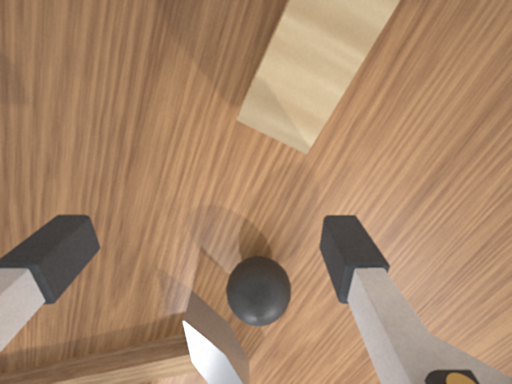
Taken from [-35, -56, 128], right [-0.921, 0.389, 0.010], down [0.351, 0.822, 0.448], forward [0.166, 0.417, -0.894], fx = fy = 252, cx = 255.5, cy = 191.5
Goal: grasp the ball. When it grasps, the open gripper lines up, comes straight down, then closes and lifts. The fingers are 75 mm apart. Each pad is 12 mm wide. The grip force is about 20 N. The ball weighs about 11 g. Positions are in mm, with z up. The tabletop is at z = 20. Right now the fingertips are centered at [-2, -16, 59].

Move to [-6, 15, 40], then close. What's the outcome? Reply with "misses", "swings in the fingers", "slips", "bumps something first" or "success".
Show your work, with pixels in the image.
Open fingertips: [171, 255] and [338, 255]
Their height above the table: 20 mm
Way in: clear.
Between the pads: nothing. They close 3 mm to the side of it.
Answer: misses
